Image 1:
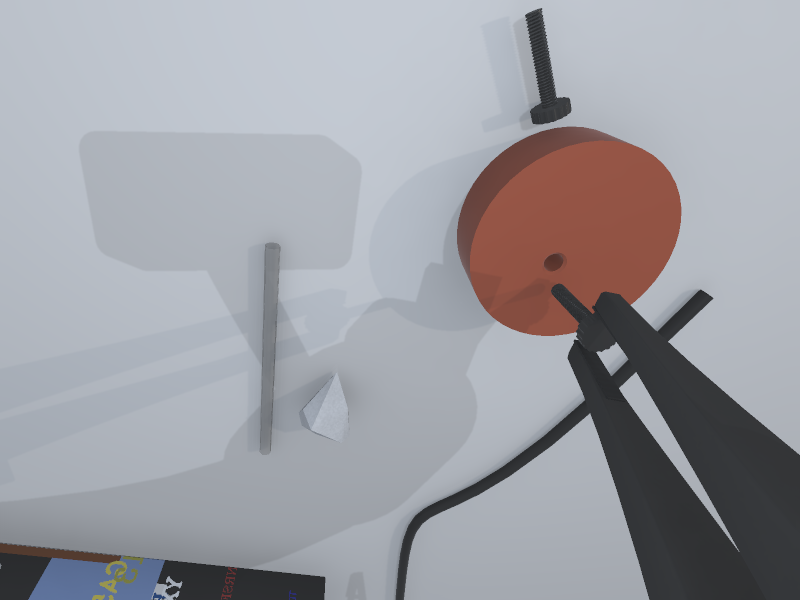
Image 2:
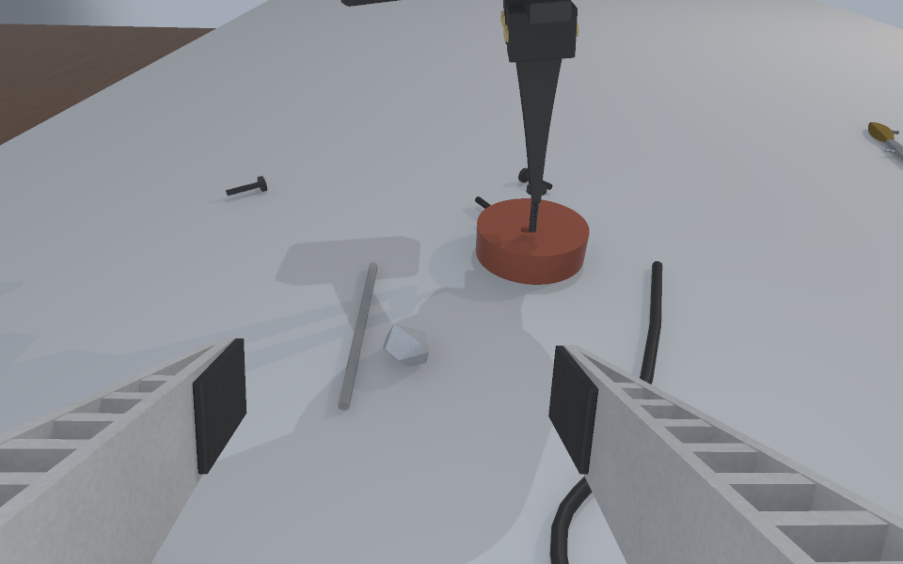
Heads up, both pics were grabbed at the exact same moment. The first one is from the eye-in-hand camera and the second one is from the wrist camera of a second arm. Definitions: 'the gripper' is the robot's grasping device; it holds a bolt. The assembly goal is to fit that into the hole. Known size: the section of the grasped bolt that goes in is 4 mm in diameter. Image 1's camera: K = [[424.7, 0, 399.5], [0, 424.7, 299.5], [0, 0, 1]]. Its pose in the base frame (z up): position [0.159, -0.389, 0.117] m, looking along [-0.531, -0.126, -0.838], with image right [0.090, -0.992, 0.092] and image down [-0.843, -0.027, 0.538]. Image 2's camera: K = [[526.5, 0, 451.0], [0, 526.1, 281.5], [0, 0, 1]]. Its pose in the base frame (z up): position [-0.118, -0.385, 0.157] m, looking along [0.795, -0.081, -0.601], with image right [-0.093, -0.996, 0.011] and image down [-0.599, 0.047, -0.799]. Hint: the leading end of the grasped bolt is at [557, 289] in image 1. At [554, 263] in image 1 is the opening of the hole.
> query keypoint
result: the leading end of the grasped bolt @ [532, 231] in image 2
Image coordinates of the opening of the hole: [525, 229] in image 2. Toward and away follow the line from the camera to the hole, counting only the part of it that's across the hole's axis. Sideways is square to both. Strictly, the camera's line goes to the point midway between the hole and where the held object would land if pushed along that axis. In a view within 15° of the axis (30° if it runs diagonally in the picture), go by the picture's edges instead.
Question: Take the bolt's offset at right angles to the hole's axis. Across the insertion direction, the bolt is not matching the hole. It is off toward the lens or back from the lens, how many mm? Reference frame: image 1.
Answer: Back from the lens, 5.7 mm.

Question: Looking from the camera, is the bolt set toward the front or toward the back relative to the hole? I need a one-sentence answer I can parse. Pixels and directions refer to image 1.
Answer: It is set toward the back.

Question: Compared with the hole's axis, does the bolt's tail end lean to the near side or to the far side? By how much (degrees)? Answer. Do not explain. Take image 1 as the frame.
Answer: Near side, 3°

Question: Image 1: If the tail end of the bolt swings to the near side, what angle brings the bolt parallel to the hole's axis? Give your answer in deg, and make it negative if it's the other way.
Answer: -3

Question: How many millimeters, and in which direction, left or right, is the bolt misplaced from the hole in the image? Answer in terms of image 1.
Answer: 3.7 mm, left

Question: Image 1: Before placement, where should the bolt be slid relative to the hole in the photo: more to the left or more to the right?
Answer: It should be slid more to the right.

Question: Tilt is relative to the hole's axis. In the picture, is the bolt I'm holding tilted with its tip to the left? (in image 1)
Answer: Yes
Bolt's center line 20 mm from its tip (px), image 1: [593, 327]
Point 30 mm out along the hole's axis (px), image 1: [609, 328]
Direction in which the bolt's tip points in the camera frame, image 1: [-0.11, -0.47, 0.88]
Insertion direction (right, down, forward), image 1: [-0.09, -0.54, 0.84]
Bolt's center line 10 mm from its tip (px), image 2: [534, 212]
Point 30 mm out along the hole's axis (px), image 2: [531, 175]
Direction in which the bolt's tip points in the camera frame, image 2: [-0.01, 0.85, 0.53]
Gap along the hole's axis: 2.7 mm
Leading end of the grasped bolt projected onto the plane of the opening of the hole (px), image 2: [531, 235]
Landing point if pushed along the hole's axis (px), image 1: [553, 284]
